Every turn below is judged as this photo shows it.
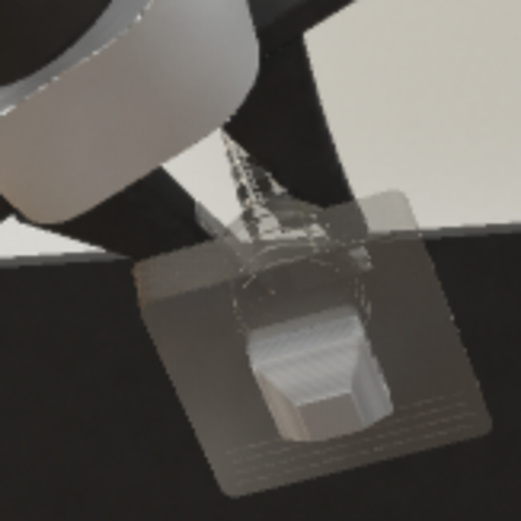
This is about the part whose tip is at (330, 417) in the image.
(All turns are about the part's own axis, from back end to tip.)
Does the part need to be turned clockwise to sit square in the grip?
no

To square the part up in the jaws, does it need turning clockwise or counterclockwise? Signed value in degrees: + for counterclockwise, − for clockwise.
19
